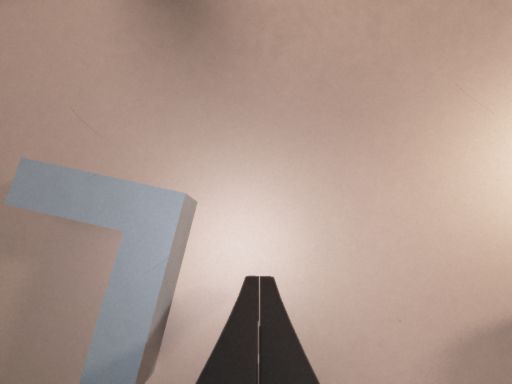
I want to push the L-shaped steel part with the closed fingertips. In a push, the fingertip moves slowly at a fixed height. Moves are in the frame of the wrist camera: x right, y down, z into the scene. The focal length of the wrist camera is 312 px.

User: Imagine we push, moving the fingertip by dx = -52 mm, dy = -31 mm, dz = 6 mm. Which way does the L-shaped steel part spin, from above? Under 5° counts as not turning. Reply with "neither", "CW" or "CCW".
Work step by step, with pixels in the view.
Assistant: The push goes from [259, 280] to [137, 202].
In the view, it goes mostly left.
The center of mass is at [122, 247].
The push's line passes above the center of mass.
Pushing left, above the center of mass, turns it counterclockwise.
Answer: CCW

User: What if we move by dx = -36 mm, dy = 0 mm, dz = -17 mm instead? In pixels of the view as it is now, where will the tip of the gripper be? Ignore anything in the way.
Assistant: [156, 293]

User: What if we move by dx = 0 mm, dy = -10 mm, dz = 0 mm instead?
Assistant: [259, 255]
